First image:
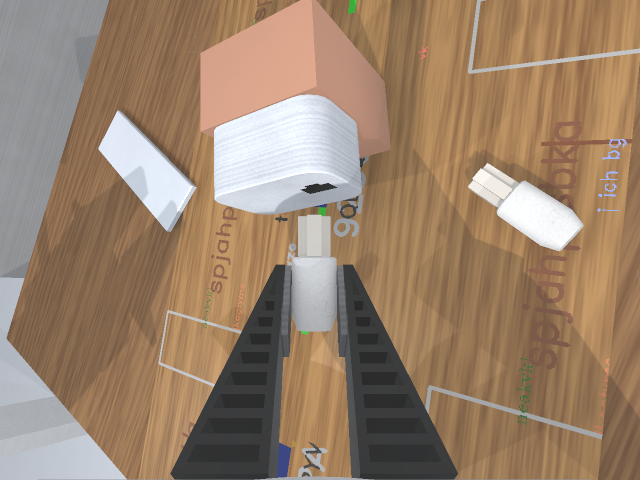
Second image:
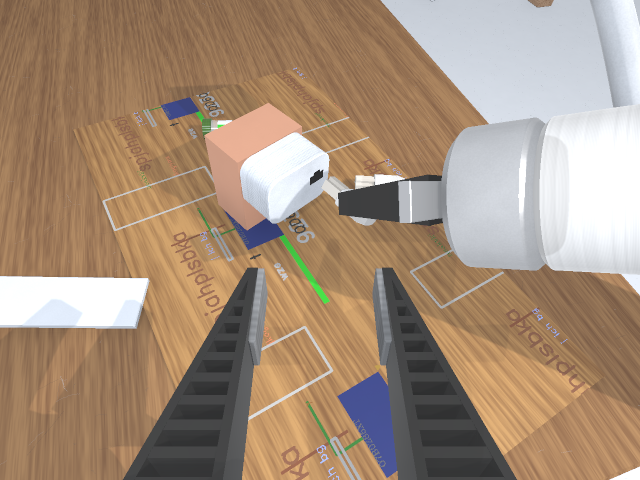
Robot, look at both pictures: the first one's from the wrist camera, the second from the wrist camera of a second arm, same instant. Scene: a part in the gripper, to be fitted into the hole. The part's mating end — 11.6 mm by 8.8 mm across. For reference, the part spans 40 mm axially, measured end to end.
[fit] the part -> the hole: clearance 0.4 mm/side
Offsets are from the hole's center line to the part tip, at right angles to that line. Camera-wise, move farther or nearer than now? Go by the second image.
Farther

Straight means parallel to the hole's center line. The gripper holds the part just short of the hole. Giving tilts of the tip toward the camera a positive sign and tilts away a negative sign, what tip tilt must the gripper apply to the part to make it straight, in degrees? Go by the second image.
+2°

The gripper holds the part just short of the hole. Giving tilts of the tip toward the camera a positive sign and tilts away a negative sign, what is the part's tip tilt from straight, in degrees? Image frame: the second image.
-2°

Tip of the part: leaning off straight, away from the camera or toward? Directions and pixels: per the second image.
Away

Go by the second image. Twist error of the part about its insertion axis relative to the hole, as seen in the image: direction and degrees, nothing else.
clockwise 32°

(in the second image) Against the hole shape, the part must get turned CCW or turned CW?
CCW

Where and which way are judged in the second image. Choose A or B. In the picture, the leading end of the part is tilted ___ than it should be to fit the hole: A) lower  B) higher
B

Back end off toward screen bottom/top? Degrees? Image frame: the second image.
Toward screen bottom, 2°

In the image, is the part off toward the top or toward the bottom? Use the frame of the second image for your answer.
Top

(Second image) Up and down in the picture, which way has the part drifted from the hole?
Up
